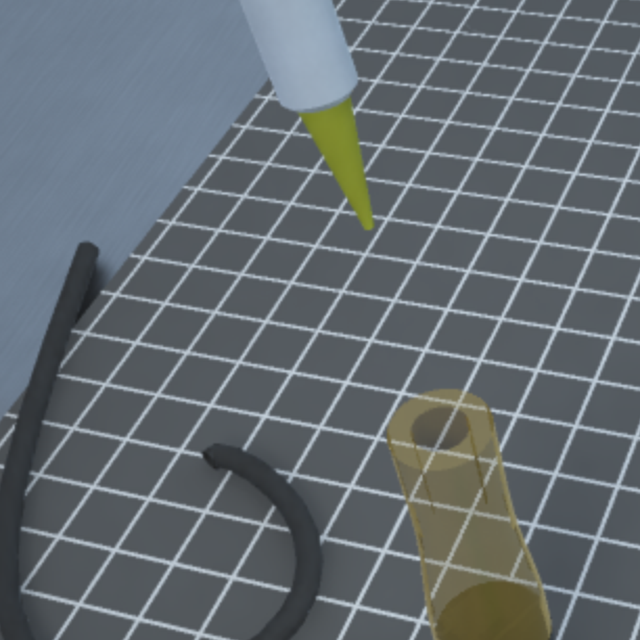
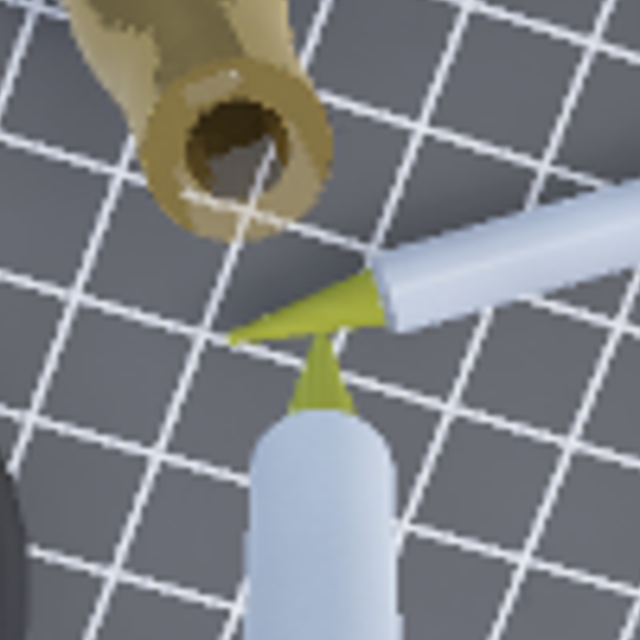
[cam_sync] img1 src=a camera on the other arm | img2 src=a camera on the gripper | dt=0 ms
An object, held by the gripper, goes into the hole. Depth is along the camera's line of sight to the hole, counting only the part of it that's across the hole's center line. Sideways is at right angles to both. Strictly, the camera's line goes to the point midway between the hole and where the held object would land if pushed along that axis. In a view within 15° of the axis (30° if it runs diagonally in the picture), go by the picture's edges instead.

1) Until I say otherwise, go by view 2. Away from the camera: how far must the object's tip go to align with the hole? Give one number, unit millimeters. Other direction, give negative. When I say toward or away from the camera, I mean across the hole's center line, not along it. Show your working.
View 2: tip at (321, 341), hole at (237, 150)
View 1: tip at (369, 227), hole at (440, 428)
Let g be the gap along the axis, d the offset away from view 2's camera, and s the offset to the right in view 2
s ≈ 0.4 mm
In view 2 it looks 14.3 mm out along the axis: 0.32 g + 0.95 d = 14.3
In view 1 it looks 25.4 mm out along the axis: 0.67 g - 0.1 d - 0.73 s = 25.4
Solving: g = 38.6 mm, d = 2.0 mm
So: -2.0
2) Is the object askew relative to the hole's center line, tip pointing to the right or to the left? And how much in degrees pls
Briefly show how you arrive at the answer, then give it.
Tip at (321, 341)
30 mm back along its center line: (321, 568)
If it were straight, that would be at (393, 517)
The difference has a component of 86.7 px to the left
At about 16.6 px/mm, that's 86.7 / 16.6 = 5.2 mm
Its back end leans asin(5.2 / 30) = 10° that way, so its tip points to the right
So: 10° right
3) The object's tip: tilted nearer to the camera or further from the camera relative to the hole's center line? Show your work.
Tip at (321, 341)
30 mm back along its center line: (321, 568)
If it were straight, that would be at (393, 517)
The difference has a component of 23.3 px further from the camera
At about 15.12 px/mm, that's 23.3 / 15.12 = 1.5 mm
Its back end leans asin(1.5 / 30) = 3° that way, so its tip points nearer to the camera
So: nearer
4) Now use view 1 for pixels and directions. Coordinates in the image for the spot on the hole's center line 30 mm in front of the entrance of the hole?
(399, 271)
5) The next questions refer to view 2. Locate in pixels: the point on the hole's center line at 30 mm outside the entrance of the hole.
(289, 276)
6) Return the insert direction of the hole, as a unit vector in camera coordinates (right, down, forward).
[-0.15, -0.26, 0.96]
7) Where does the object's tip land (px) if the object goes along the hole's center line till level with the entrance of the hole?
(251, 172)
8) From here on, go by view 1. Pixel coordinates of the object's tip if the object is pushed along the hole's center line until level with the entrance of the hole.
(426, 435)
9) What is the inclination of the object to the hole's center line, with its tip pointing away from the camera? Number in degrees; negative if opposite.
-10
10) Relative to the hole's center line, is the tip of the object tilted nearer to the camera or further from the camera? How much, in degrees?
10° nearer
